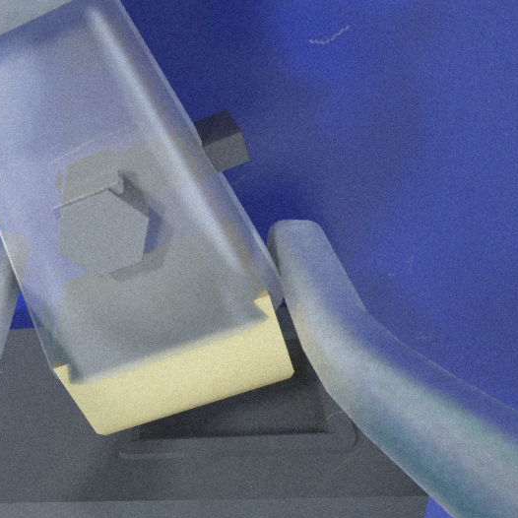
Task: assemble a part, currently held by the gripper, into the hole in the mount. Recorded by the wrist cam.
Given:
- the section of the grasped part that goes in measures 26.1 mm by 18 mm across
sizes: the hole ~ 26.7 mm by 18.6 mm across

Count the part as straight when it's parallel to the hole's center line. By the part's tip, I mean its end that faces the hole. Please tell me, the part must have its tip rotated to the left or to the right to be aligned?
To the left.
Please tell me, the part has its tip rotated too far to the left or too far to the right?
Too far to the right.
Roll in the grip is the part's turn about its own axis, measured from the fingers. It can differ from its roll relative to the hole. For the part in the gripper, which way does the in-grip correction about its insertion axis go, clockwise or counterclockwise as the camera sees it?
clockwise
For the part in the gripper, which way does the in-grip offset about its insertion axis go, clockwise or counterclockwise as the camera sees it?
counterclockwise
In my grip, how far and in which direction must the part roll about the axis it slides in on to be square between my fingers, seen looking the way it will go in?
3° clockwise
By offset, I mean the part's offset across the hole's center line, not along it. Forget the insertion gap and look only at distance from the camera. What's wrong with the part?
Too close to the camera.
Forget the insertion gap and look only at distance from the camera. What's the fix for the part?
Move it away from the camera.
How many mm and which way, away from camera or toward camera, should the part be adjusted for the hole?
3.9 mm away from the camera.
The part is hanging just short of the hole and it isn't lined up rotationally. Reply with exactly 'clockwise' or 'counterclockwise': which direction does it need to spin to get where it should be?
clockwise
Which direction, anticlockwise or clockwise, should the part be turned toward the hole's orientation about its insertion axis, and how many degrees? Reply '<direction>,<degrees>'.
clockwise,9
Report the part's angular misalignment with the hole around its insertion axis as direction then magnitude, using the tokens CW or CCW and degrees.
CCW 9
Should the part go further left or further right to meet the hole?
right
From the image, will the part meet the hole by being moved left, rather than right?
No
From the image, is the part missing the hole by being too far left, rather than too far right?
Yes
